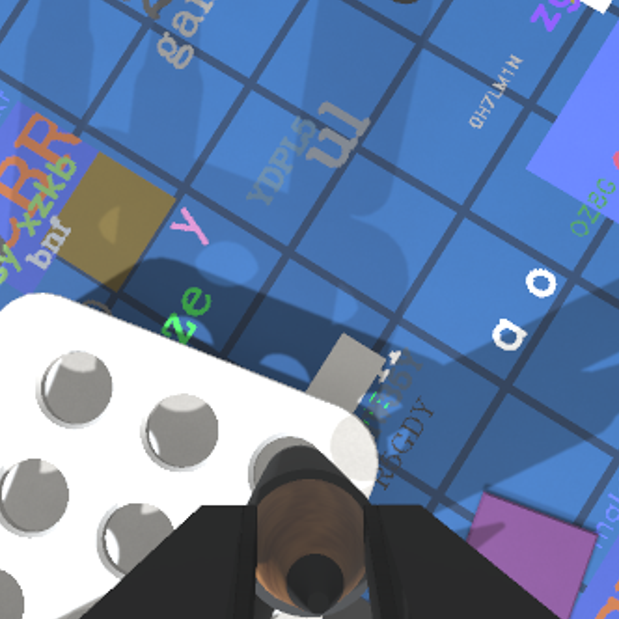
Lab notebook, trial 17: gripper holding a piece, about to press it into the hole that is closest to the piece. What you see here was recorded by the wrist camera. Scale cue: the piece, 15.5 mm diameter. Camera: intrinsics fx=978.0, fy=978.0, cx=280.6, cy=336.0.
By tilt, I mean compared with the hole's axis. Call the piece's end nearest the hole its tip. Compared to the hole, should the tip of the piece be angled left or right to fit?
Right.
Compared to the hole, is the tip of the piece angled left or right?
Left.
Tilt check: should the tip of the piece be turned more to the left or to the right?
right
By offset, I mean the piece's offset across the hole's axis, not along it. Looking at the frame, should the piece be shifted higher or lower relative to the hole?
Higher
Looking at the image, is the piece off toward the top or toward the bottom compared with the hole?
It's off toward the bottom of the image.
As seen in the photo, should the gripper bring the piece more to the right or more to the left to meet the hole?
It should bring it more to the left.
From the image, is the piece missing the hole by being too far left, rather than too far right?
No
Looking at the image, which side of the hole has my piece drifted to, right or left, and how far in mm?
Right, 3.1 mm
